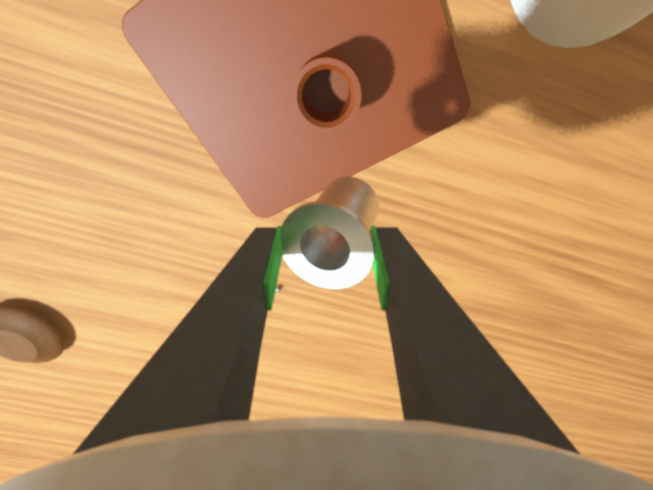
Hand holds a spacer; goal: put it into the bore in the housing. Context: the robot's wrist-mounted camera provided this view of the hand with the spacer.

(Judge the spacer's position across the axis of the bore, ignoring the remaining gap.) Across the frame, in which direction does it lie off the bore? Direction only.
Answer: right
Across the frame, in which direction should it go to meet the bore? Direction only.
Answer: left
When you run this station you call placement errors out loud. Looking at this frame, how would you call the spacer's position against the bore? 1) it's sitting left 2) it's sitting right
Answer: 2
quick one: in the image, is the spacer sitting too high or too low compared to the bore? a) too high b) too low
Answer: b
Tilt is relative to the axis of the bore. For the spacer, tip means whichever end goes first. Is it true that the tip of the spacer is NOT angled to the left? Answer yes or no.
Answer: yes
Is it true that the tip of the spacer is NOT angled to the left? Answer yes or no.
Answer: yes
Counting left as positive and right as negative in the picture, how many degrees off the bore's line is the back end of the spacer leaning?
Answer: 16.7°
